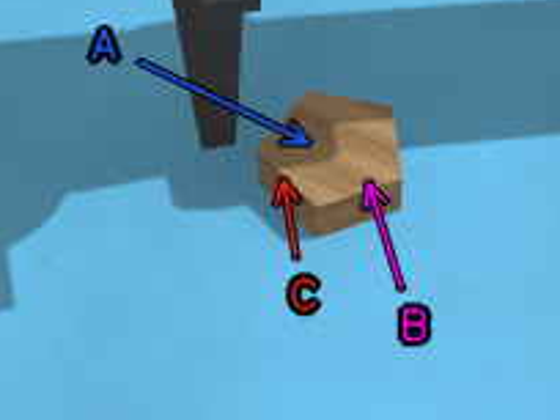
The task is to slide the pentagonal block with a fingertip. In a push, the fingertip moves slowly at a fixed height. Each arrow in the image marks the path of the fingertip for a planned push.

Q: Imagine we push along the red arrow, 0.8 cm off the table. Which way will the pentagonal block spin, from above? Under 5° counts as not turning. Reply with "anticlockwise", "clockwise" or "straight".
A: clockwise
